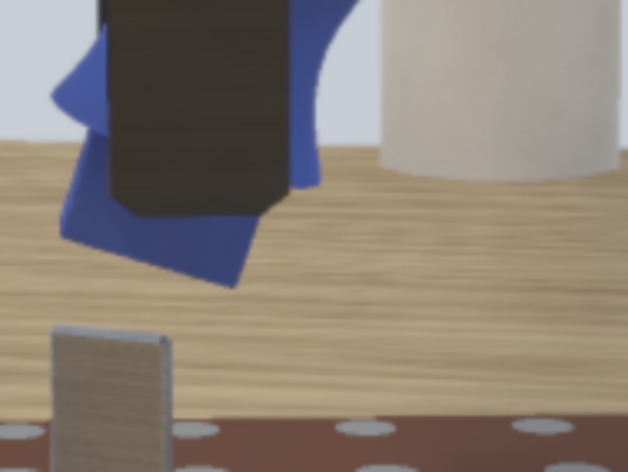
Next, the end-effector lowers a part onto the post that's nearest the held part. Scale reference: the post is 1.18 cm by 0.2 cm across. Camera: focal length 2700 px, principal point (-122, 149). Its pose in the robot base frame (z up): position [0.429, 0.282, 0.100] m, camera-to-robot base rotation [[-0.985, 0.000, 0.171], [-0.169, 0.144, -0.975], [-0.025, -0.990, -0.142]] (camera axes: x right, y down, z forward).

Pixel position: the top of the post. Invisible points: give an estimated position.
(110, 330)
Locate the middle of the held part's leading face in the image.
(146, 254)
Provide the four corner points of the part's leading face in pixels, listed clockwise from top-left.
(58, 219), (231, 270), (236, 291), (58, 239)
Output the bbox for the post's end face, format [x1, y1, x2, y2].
[54, 324, 167, 336]
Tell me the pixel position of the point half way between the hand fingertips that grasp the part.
(189, 192)
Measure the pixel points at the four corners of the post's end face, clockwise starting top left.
(54, 326), (59, 324), (167, 334), (161, 336)
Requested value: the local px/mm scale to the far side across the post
2.4
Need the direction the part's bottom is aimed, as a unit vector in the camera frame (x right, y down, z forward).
[-0.28, 0.93, 0.25]
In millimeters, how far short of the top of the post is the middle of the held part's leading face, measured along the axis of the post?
5.5 mm
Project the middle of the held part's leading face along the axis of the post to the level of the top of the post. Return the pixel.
(146, 314)
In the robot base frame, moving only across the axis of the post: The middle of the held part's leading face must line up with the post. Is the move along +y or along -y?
+y
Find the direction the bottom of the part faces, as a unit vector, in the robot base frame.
[0.32, -0.06, -0.95]
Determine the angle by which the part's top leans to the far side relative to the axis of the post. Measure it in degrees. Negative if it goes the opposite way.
-5
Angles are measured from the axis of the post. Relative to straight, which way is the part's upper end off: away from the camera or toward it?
Its upper end is off toward the camera.
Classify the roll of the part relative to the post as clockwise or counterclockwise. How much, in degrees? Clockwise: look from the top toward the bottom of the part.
counterclockwise, 29 degrees
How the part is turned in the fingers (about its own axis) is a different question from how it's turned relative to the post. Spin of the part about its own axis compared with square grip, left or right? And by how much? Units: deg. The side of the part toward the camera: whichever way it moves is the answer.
right, 1 degree
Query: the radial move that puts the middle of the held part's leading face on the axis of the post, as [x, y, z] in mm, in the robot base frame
[2.7, 6.9, 0.0]
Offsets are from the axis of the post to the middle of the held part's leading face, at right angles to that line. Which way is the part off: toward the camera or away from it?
Away from the camera, 6.7 mm.
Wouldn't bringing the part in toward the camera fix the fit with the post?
Yes
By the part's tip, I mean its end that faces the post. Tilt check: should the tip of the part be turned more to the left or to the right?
right
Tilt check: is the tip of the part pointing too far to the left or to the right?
left
